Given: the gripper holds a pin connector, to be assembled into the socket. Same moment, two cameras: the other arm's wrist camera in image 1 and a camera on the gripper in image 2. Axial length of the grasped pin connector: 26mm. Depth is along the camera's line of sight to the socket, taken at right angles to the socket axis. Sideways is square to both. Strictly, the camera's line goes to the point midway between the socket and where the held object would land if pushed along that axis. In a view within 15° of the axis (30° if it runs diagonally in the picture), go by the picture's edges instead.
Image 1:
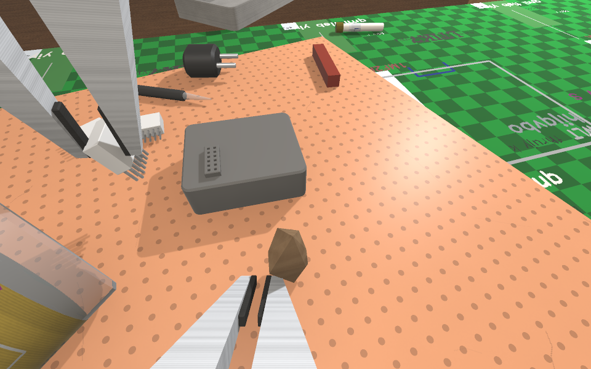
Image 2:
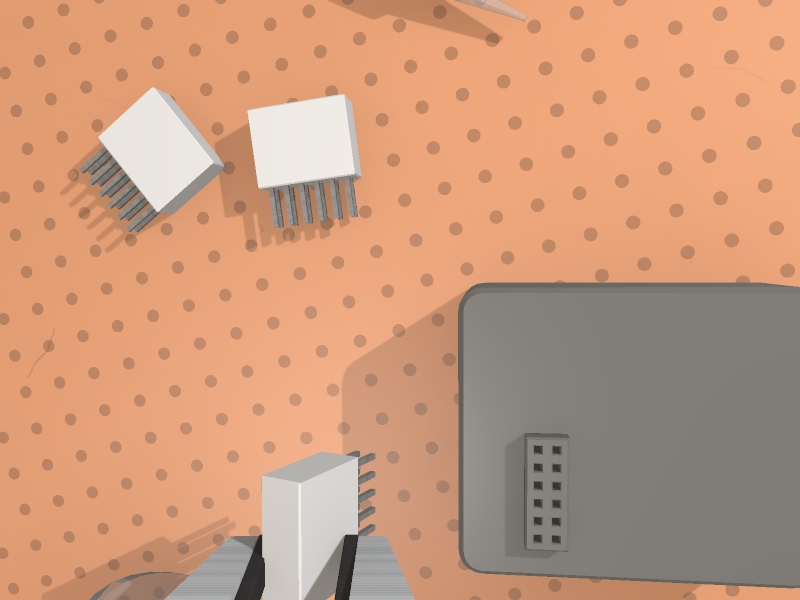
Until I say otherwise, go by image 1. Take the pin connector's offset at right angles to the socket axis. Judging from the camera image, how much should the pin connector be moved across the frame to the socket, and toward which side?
33.4 mm toward the right
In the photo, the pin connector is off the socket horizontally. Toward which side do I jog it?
The right side
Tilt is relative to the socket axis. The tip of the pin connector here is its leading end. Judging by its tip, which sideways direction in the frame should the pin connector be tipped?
Left
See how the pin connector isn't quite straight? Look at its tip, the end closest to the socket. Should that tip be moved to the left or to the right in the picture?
Left
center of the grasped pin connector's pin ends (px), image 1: (143, 167)
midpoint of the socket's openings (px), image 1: (211, 158)
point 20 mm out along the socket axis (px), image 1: (201, 129)
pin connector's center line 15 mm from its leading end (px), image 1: (118, 148)
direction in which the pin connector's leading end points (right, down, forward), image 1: [0.35, 0.54, 0.76]
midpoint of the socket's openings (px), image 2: (547, 495)
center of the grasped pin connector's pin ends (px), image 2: (365, 498)
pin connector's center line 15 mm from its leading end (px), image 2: (320, 523)
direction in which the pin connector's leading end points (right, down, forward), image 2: [0.47, -0.04, 0.88]
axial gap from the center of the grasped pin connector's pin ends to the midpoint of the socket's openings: 2.3 mm
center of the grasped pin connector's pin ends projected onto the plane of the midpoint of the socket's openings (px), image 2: (367, 494)
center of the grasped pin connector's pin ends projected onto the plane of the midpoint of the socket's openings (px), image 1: (145, 170)
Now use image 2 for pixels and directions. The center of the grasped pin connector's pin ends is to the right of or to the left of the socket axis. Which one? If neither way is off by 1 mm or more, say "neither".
left
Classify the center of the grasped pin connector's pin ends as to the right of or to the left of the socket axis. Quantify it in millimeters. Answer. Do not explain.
34.4 mm left
